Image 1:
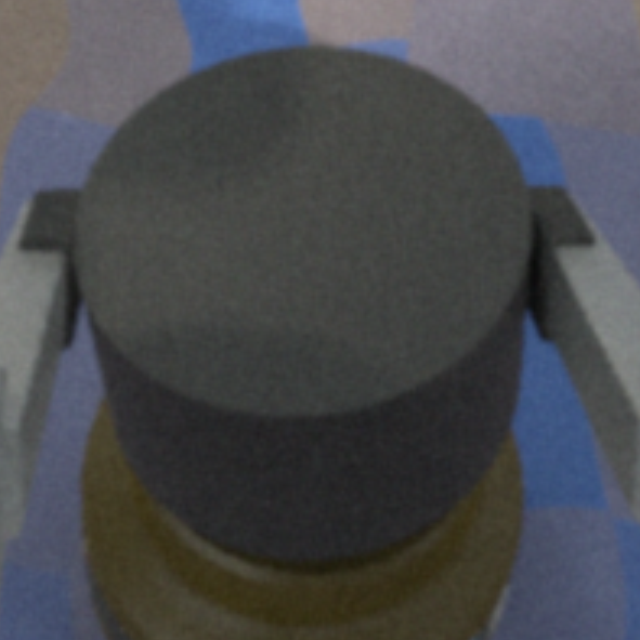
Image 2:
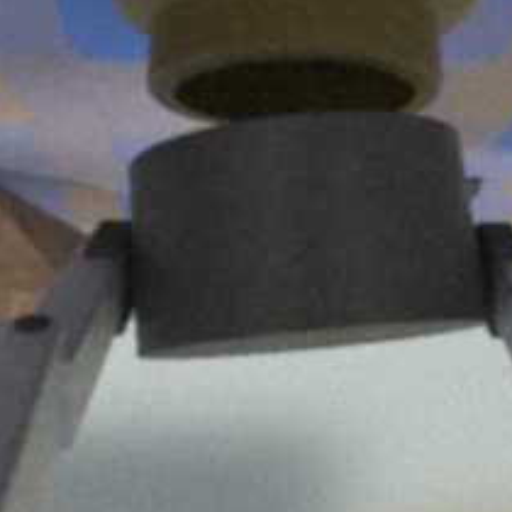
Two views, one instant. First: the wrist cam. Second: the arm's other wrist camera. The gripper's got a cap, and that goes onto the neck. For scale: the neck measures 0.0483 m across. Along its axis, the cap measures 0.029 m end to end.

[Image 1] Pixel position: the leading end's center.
(314, 353)
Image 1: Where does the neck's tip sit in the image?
(309, 397)
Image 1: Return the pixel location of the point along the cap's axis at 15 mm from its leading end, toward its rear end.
(308, 280)
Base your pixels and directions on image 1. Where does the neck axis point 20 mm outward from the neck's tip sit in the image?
(317, 303)
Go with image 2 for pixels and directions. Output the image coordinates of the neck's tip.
(294, 96)
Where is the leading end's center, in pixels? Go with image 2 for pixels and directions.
(293, 155)
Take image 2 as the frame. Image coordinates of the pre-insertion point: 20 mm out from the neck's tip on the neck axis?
(294, 219)
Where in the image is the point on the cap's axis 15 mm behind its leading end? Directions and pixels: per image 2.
(303, 250)
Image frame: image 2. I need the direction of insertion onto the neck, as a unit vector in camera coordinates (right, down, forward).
[0.01, -0.94, 0.34]
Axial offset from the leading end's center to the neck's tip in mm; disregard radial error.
10 mm
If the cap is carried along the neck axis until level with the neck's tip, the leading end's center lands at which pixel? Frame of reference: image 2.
(293, 96)
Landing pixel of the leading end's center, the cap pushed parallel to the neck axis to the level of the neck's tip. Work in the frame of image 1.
(310, 398)
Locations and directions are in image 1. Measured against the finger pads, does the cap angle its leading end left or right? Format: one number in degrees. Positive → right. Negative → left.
6
